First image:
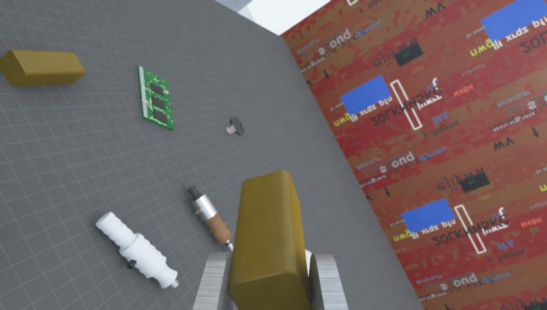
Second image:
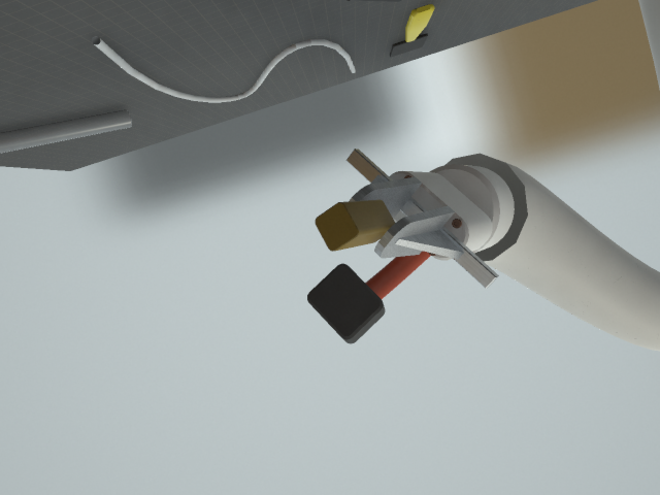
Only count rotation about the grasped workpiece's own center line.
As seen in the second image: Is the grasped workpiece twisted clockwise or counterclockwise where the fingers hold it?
clockwise
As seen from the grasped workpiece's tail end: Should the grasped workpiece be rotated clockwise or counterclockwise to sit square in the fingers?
clockwise
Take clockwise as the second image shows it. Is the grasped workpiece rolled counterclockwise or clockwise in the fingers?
clockwise
